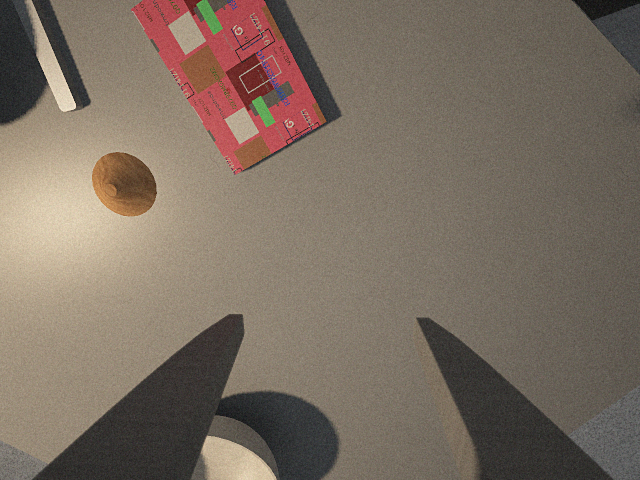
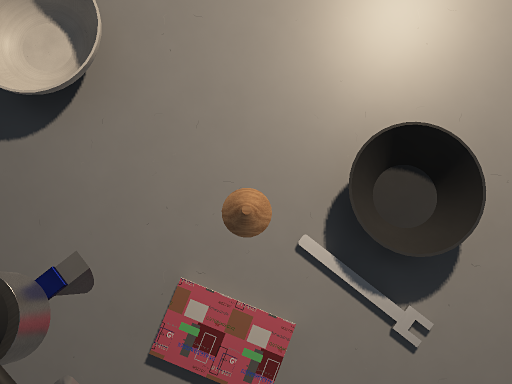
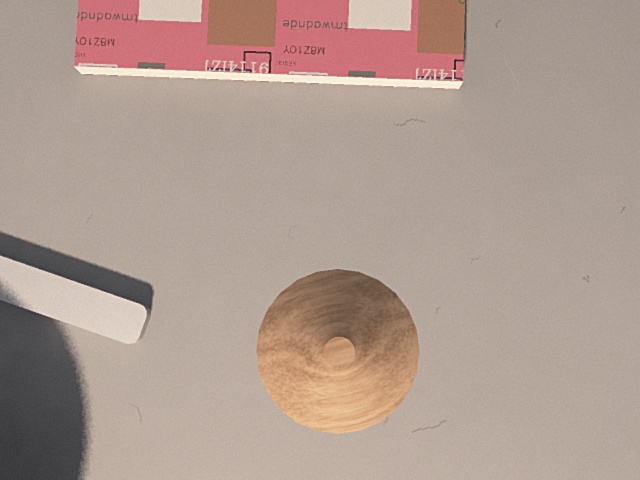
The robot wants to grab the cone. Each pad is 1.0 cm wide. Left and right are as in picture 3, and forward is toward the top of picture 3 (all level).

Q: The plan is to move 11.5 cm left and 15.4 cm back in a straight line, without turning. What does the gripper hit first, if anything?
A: Nothing
